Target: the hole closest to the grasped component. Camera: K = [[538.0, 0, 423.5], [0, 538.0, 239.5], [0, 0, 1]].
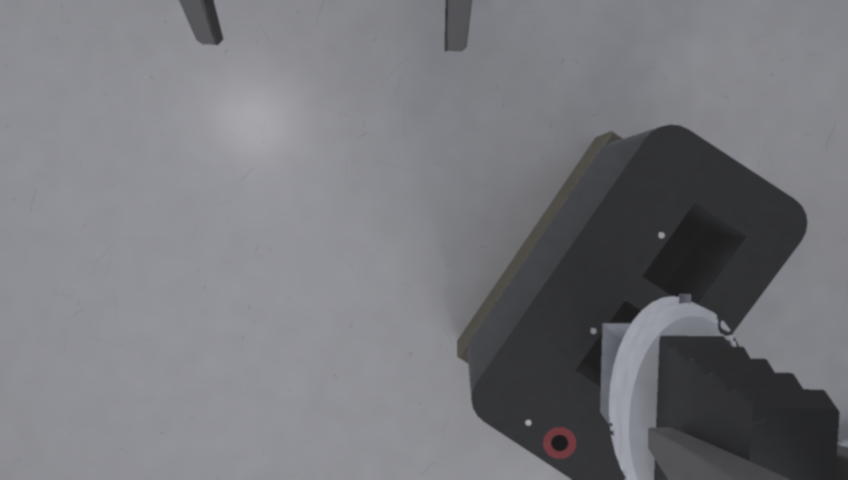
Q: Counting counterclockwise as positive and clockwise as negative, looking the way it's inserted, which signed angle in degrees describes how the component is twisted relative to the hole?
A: 33°
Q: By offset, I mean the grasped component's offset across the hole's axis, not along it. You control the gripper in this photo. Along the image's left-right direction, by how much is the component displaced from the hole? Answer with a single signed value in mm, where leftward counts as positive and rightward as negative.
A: +1 mm
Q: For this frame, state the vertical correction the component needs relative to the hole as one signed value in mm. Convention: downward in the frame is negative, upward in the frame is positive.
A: +2 mm
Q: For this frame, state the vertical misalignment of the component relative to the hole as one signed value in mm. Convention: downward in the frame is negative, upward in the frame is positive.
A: -2 mm
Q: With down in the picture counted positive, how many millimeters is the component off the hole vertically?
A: 2 mm
